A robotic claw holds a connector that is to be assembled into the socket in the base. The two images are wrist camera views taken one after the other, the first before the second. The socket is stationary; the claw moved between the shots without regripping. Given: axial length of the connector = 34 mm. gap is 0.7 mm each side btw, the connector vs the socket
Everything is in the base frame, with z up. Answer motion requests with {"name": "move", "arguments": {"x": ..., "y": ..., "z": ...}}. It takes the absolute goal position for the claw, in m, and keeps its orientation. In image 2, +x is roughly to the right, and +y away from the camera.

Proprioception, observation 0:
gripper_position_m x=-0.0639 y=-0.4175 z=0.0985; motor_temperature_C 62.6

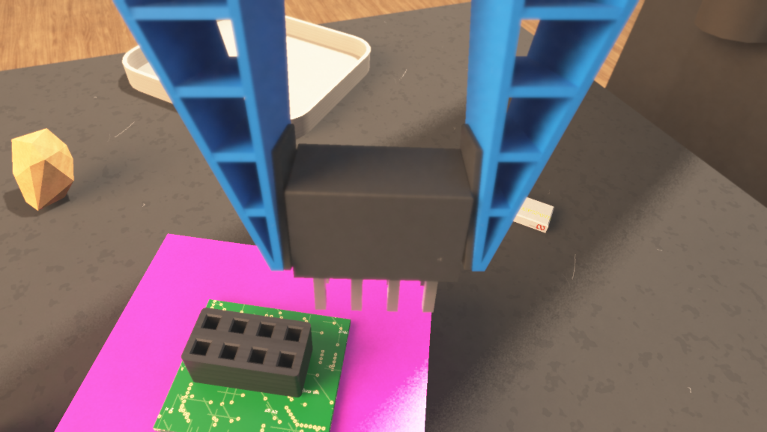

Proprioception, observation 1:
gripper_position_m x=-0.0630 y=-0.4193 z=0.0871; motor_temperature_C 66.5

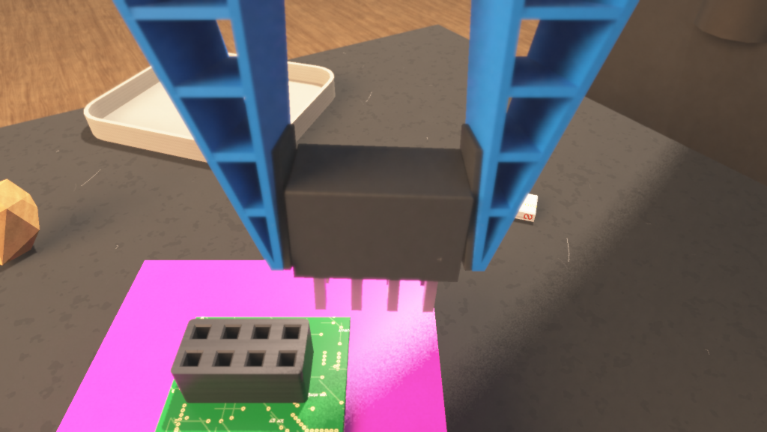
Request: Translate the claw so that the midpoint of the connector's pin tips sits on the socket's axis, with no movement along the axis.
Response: {"name": "move", "arguments": {"x": -0.0970, "y": -0.4151, "z": 0.0871}}
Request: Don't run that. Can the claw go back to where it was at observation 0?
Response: {"name": "move", "arguments": {"x": -0.0639, "y": -0.4175, "z": 0.0985}}
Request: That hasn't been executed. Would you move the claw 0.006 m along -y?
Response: {"name": "move", "arguments": {"x": -0.0630, "y": -0.4253, "z": 0.0871}}
